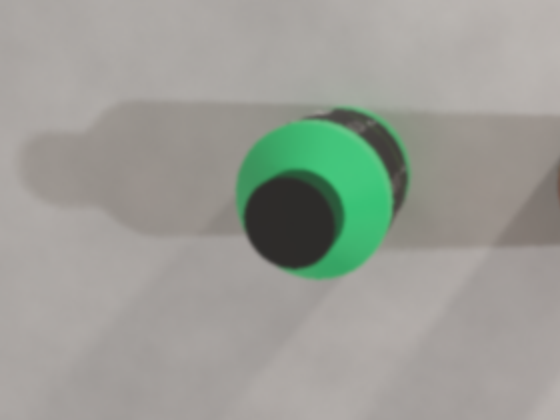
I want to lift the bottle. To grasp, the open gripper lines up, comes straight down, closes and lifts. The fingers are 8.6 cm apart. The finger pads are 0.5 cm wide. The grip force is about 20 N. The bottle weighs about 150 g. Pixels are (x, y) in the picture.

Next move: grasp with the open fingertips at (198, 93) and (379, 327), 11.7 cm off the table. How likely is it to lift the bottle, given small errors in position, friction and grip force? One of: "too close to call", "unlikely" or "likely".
likely
